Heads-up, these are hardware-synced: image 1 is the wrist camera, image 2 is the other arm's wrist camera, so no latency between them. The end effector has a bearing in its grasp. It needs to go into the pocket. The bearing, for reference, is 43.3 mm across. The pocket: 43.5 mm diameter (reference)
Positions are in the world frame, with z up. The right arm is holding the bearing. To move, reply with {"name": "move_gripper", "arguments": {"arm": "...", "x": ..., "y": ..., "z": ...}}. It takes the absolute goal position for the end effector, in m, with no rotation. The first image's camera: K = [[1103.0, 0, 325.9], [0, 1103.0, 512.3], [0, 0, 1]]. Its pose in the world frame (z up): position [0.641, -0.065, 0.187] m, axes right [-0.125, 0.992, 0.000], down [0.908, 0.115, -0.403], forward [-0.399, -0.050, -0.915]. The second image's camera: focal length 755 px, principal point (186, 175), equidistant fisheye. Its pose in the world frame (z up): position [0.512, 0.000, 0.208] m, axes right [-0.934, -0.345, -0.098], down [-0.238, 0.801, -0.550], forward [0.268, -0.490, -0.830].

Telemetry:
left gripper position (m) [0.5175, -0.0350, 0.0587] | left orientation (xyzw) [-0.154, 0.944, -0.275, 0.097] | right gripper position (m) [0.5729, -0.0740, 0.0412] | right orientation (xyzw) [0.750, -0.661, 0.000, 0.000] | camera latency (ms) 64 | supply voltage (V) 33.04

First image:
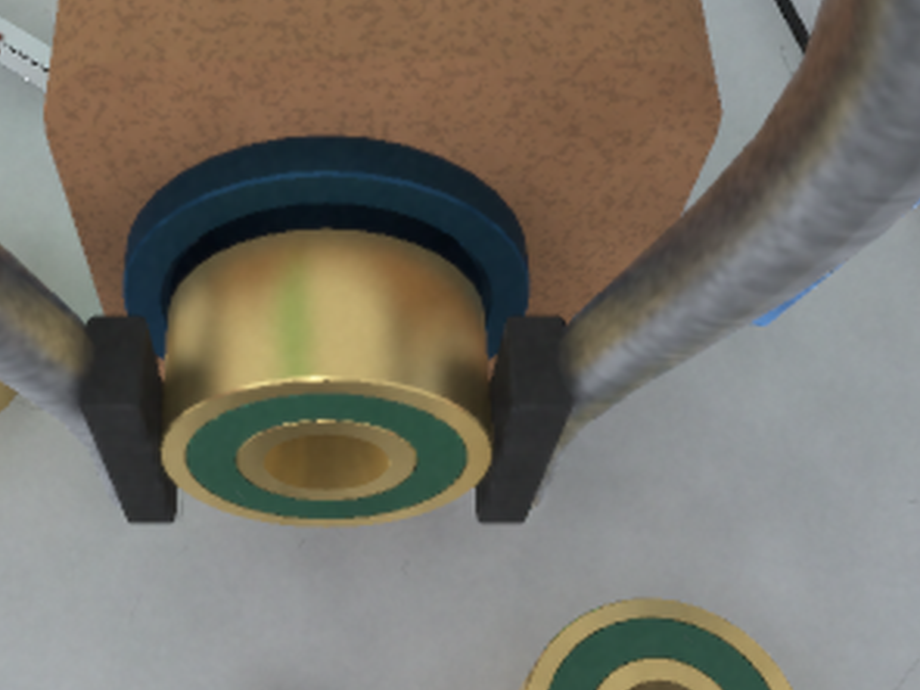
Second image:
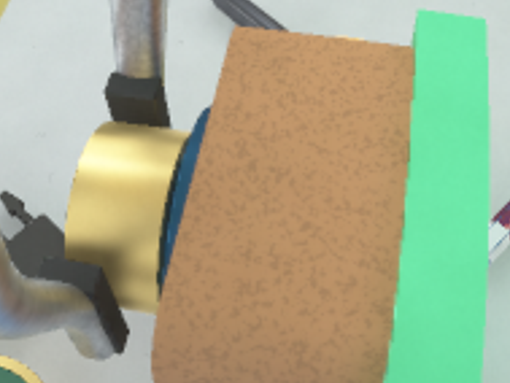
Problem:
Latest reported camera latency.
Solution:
64 ms
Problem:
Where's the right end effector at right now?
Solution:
[0.5729, -0.0740, 0.0412]
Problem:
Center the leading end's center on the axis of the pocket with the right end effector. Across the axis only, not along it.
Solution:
{"name": "move_gripper", "arguments": {"arm": "right", "x": 0.5729, "y": -0.0740, "z": 0.0412}}
